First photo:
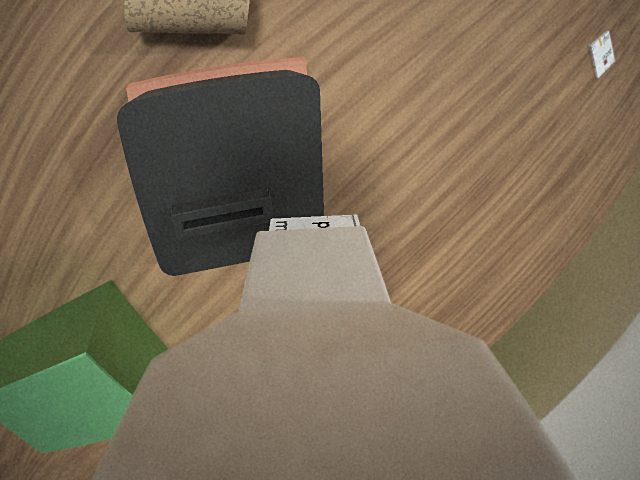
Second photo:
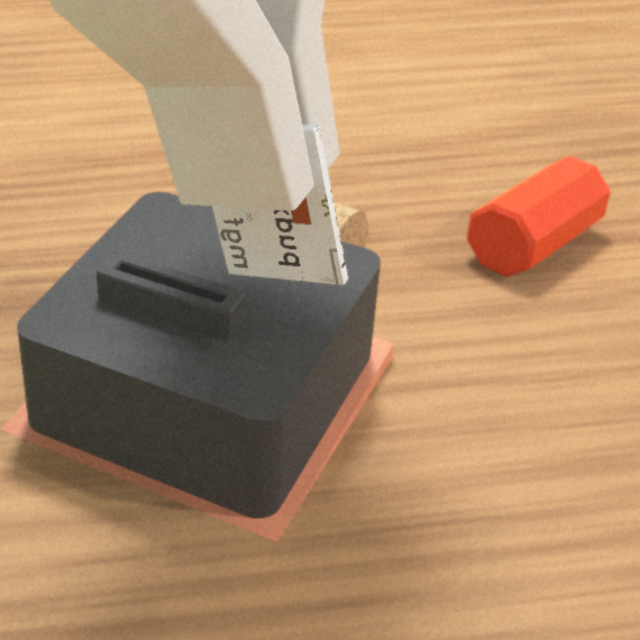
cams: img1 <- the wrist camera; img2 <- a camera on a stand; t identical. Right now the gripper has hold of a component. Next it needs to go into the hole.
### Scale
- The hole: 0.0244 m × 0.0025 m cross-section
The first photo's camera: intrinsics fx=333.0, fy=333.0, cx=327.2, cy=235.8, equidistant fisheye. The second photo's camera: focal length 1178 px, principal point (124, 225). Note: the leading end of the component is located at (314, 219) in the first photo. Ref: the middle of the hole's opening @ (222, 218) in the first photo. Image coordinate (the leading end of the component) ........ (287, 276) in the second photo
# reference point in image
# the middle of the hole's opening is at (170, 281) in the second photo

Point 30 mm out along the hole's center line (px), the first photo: (228, 283)
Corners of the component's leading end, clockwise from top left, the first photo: (270, 218), (357, 214), (356, 220), (271, 224)
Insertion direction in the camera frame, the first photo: [-0.30, -0.51, 0.80]
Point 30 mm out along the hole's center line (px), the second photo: (167, 155)
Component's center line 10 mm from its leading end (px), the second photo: (277, 231)
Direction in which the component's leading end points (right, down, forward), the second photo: [0.25, 0.85, 0.46]
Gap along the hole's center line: 9.9 mm
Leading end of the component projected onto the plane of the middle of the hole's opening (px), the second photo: (285, 317)
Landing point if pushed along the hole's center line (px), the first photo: (305, 204)
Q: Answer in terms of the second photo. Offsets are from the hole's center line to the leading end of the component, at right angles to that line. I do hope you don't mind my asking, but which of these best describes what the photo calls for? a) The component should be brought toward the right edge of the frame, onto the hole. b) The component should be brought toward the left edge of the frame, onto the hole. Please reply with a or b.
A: b
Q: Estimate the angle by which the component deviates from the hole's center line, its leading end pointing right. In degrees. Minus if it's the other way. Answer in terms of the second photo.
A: 13
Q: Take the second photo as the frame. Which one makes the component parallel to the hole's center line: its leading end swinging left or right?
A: Left
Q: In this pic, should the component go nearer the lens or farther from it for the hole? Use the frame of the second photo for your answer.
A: Farther
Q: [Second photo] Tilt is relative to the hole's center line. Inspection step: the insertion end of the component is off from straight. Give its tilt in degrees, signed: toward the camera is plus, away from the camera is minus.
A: 5°
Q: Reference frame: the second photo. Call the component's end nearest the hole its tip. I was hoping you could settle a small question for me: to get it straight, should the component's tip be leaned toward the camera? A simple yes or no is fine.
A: No
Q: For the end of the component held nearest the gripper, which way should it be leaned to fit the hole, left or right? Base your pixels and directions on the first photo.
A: right
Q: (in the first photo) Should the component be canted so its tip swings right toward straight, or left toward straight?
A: Left
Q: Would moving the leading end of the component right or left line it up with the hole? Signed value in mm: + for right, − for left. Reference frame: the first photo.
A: -25.0
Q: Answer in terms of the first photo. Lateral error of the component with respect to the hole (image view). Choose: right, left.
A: Right
